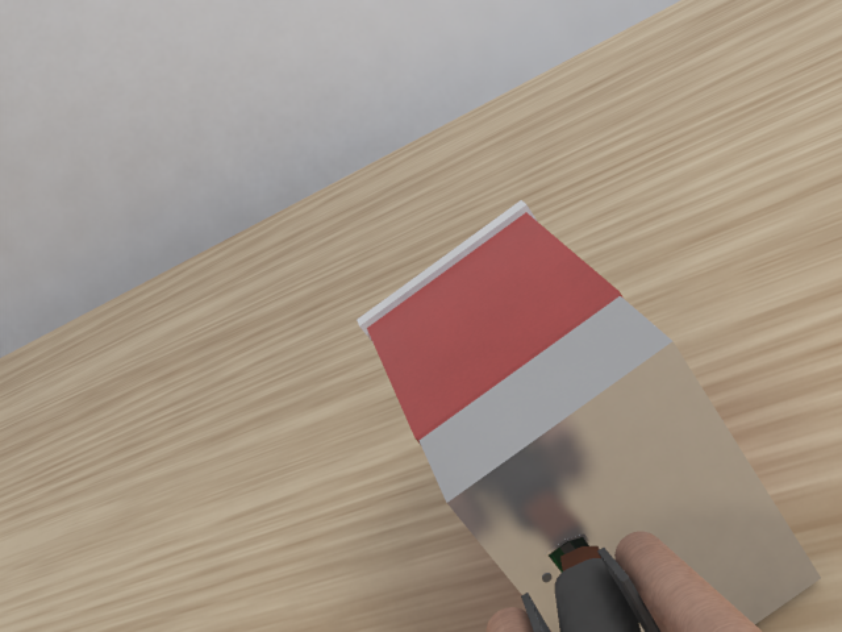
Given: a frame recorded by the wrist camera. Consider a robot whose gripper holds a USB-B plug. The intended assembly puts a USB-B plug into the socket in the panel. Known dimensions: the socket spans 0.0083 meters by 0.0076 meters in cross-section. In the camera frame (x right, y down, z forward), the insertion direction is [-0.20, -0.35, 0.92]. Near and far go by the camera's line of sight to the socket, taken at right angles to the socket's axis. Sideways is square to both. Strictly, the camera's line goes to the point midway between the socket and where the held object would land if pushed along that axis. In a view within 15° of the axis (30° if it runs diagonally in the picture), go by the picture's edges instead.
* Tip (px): [587, 565]
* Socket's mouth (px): [574, 557]
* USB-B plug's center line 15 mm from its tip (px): [595, 603]
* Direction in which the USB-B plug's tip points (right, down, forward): [0.06, -0.22, 0.97]
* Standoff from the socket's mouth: 4 mm
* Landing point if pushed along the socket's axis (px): [579, 553]
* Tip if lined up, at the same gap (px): [581, 569]
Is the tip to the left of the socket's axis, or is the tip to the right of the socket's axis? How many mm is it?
1 mm right
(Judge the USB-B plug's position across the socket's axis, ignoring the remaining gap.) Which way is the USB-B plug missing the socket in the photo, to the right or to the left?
It's missing it to the right.
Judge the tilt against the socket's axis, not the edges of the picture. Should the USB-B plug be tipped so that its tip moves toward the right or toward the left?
Its tip should move toward the left.
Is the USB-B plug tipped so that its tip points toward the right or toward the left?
Its tip points toward the right.
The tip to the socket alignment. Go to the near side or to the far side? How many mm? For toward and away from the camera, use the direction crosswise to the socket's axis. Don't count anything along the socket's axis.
0 mm
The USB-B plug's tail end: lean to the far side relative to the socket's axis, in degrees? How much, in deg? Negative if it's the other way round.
-15
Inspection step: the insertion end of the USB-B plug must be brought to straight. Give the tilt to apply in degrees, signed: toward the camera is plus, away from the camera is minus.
15°
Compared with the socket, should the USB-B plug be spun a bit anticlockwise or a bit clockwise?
anticlockwise
